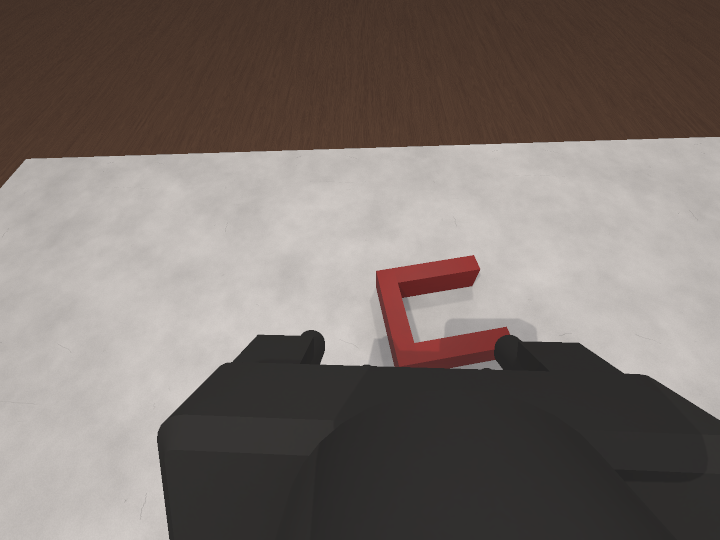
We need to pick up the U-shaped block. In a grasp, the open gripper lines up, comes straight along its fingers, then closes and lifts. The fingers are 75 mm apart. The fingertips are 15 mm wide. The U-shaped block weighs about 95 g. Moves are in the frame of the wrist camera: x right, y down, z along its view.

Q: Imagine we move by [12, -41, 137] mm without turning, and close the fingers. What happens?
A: The fingers miss it, and close on air.
